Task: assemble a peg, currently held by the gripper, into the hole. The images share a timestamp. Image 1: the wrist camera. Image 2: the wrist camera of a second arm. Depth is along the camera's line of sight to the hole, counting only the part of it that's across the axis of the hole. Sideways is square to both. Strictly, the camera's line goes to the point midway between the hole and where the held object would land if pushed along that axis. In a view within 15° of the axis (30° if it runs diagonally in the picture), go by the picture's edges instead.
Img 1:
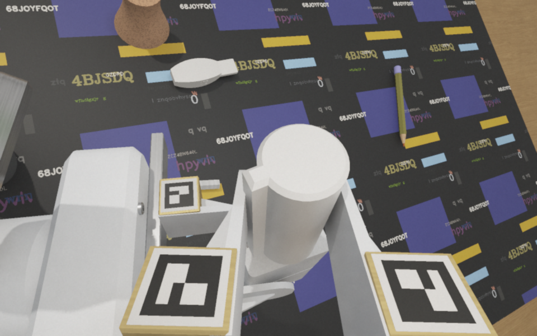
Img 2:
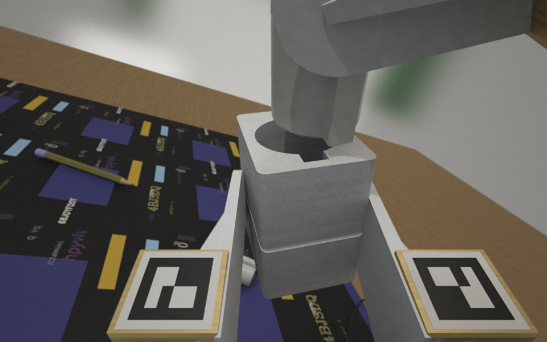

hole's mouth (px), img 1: (279, 229)
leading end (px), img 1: (286, 236)
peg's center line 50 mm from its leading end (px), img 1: (303, 159)
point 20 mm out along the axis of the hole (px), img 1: (291, 205)
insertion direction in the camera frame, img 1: [-0.17, 0.55, 0.81]
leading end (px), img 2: (314, 116)
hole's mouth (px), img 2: (297, 133)
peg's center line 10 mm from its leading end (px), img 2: (318, 78)
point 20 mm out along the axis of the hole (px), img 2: (299, 51)
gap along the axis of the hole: 4 mm
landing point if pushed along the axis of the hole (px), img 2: (313, 131)
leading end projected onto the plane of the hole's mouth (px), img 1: (283, 240)
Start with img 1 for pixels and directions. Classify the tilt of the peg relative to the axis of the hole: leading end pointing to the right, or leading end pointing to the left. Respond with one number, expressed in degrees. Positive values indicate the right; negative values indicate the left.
7
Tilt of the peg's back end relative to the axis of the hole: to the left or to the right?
left
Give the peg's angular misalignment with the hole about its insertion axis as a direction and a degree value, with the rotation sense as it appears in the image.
anticlockwise 4 deg
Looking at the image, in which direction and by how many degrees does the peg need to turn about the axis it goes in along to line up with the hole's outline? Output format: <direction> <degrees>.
clockwise 4
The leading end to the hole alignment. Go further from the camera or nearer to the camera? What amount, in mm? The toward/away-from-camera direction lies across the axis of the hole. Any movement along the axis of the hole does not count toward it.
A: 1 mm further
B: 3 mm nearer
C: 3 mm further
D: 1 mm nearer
C
